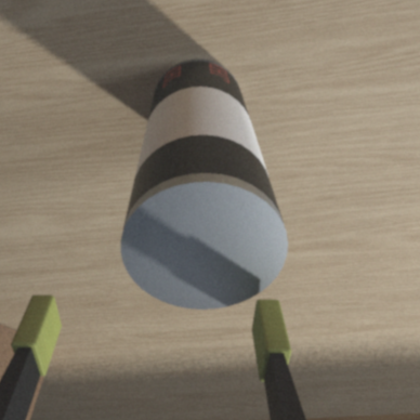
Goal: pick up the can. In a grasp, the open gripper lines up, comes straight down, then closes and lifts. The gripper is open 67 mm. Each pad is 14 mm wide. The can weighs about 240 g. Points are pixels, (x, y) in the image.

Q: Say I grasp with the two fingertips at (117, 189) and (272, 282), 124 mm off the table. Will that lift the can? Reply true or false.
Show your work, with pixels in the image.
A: Way in: clear.
The fingers overlap it by 10 mm from their tips.
Width at the pads: 52 mm
Once gripped, the pads press on it head-on.
Weight: about 240 g
Center of mass: (199, 156), 2 mm horizontally from the middle of where it's gripped
The pads can hold that.
Answer: true
